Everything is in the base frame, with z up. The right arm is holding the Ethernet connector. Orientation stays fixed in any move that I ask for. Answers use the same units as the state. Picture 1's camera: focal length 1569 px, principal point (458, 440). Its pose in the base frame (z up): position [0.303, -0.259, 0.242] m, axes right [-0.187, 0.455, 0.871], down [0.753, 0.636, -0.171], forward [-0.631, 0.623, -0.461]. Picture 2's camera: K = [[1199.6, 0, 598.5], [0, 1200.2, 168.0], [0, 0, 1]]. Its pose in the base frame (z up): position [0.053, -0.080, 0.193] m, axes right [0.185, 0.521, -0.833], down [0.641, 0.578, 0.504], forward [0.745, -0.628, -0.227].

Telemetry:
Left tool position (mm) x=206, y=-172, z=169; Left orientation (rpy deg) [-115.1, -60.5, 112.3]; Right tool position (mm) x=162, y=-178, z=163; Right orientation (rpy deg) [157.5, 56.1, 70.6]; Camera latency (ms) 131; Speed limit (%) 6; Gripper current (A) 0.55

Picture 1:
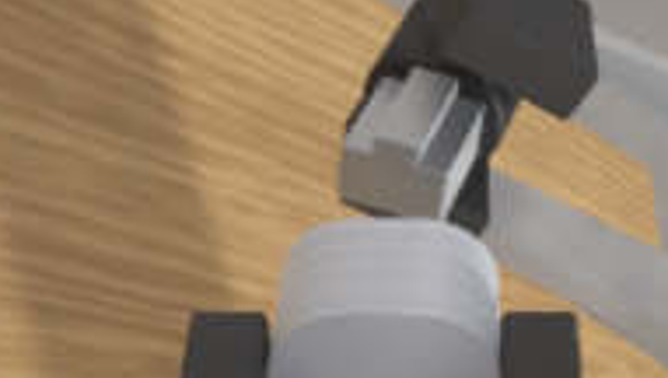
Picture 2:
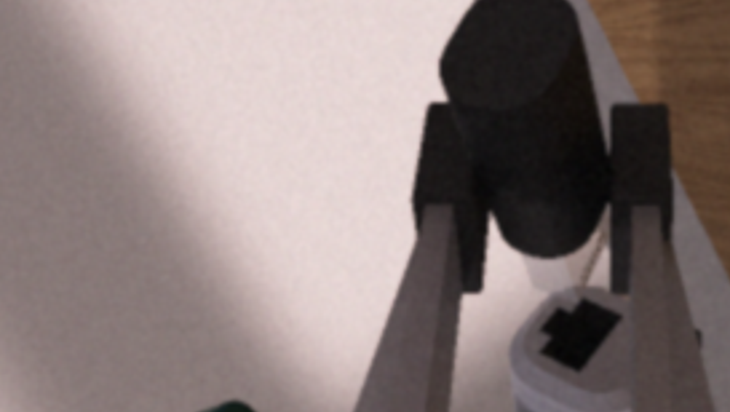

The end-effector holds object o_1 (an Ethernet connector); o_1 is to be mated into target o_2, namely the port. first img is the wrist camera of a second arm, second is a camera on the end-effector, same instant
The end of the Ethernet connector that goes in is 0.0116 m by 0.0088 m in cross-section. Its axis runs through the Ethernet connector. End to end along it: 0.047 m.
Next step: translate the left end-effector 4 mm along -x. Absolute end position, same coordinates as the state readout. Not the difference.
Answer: x=202, y=-172, z=169
